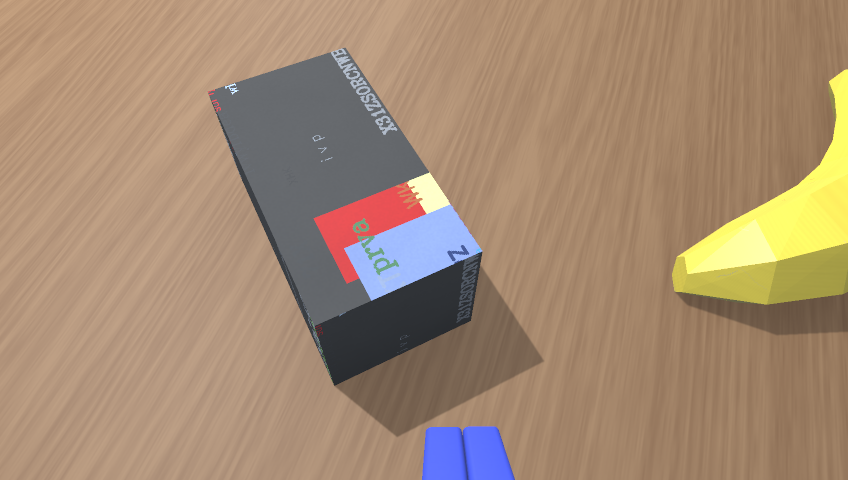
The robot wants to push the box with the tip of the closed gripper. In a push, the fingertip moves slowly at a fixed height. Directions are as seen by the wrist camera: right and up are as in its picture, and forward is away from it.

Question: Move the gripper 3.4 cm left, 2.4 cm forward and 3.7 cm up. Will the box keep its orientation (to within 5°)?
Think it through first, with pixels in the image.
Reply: The push goes from [461, 462] to [326, 286].
In the image, it goes mostly up.
The center of mass is at [340, 207]. Projected to the push's height, it's at [337, 193].
The push's line passes left of the center of mass.
Pushing up, left of the center of mass, turns it clockwise.
Answer: No.
